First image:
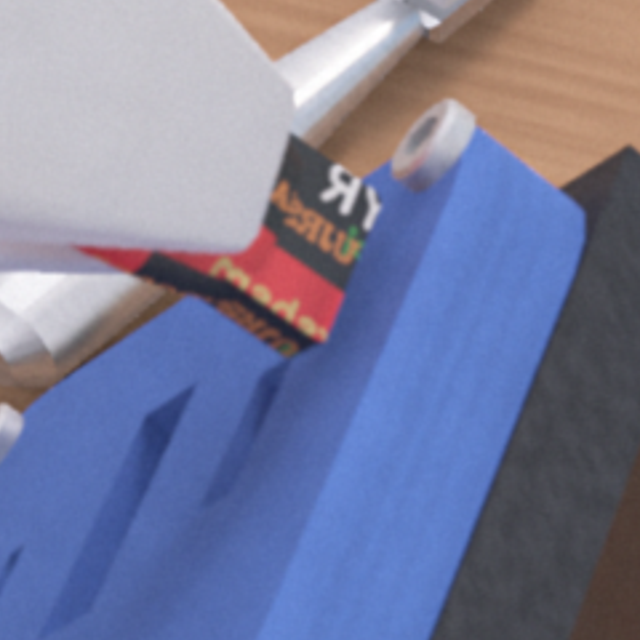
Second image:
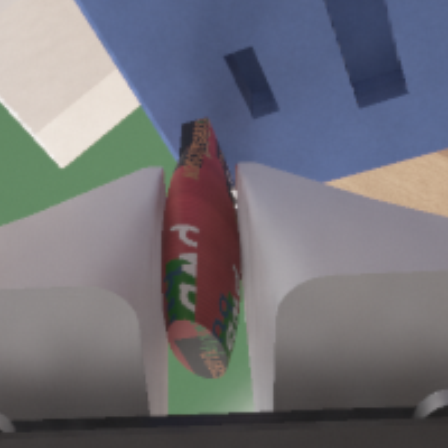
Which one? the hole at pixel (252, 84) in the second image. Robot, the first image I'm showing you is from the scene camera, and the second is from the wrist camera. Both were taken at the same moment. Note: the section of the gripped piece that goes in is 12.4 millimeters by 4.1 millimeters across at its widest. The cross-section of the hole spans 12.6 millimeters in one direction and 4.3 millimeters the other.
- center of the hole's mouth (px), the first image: (247,431)
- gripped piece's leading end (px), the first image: (337,279)
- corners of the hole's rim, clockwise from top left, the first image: (261,373), (295,352), (232,491), (197,512)
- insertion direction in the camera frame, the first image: [0.77, 0.60, 0.22]
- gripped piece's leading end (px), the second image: (207,149)
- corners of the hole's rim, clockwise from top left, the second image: (223,56), (251,45), (280,110), (253,119)
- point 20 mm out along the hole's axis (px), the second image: (260,182)
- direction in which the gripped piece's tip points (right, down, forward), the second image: [0.06, -0.70, 0.71]
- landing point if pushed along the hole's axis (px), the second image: (207,138)
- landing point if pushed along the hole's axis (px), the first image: (366,301)

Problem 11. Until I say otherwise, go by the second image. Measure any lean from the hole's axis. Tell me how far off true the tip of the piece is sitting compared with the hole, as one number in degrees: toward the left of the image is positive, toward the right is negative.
-1.6°

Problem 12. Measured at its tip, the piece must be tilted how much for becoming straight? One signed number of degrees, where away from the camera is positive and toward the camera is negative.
-3.3°

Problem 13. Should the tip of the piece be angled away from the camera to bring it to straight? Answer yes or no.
no

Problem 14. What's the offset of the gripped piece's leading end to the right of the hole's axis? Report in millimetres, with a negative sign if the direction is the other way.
-7.1

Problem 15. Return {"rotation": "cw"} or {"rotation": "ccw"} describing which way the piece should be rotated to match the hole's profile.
{"rotation": "ccw"}

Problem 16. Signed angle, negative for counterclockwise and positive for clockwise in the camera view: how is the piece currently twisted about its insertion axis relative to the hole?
4.7°

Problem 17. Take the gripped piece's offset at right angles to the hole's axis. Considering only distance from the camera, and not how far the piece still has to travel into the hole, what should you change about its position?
Move it closer to the camera

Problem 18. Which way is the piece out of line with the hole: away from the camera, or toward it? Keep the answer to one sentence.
It is out of line away from the camera.

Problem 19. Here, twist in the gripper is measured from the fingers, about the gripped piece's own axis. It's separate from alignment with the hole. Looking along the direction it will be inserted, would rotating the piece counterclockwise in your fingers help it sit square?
No

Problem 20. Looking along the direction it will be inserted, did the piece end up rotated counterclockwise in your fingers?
Yes

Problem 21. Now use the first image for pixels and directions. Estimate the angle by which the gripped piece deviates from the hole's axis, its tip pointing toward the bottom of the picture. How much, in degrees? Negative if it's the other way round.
-2.6

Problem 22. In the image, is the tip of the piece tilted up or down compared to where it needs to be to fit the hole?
up

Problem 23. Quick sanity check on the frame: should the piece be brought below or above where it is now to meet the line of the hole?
Below
